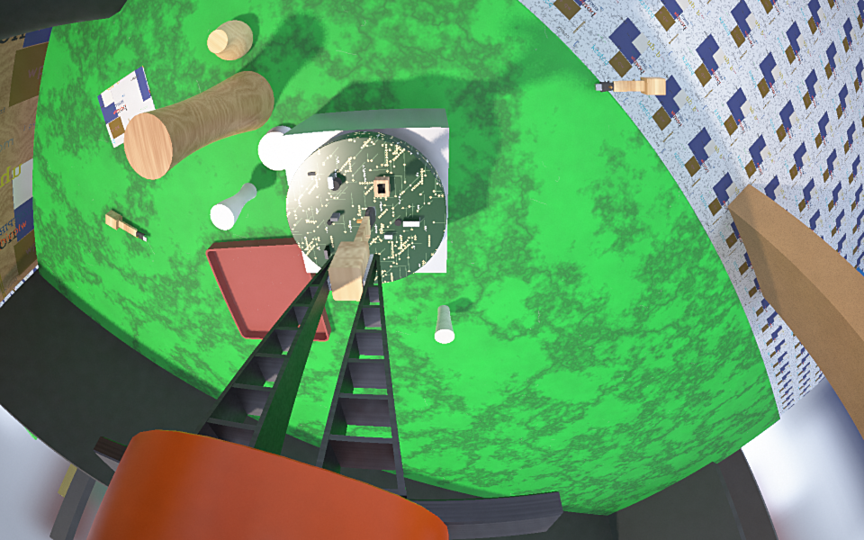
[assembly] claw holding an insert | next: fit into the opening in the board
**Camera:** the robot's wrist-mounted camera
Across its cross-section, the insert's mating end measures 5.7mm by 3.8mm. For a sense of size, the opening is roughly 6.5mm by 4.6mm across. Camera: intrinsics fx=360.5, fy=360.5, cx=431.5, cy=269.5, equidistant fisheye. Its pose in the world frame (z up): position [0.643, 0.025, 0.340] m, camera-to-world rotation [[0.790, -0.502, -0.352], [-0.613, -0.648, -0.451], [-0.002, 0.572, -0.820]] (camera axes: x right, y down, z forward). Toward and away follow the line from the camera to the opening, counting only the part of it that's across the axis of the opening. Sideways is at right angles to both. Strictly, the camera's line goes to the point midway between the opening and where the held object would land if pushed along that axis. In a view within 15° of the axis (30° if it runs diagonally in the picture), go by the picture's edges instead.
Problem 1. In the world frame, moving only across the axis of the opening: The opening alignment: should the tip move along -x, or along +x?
+x
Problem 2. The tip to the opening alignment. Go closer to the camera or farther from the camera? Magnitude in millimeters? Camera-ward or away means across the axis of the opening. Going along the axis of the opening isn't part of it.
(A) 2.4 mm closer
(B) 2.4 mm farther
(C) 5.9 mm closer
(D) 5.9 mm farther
A
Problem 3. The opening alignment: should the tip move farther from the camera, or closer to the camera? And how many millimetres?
Closer, 2.4 mm
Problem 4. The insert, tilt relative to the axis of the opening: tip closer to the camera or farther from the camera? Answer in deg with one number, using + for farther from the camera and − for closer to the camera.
2.2
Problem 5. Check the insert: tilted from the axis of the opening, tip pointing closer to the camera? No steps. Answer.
No
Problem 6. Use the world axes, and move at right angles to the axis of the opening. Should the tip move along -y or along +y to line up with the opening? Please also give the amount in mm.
+y, 0.5 mm
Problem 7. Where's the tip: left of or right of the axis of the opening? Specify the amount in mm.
Left, 0.8 mm
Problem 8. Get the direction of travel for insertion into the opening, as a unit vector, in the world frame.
[0.00, 0.00, -1.00]
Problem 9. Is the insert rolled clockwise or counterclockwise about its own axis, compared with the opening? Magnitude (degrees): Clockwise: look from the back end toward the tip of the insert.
Hard to tell from this view: somewhere between 5.0° clockwise and 24.0° counterclockwise. A closer look or another angle would help.
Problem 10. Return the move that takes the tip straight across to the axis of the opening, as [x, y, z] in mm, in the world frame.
[2.5, 0.5, 0.0]
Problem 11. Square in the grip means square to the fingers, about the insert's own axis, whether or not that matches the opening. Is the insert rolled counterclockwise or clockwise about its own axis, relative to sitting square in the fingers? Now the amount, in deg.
Unclear from this view: probably between 24.0° clockwise and 5.0° counterclockwise. I'd look again from closer, or from another side.
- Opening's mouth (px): (381, 188)
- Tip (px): (372, 211)
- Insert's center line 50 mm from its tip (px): (356, 255)
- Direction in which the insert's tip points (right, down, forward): [0.00, -0.54, 0.84]
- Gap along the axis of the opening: 29.0 mm
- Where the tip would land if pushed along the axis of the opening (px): (379, 191)
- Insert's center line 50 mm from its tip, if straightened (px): (356, 259)
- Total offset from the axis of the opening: 2.6 mm
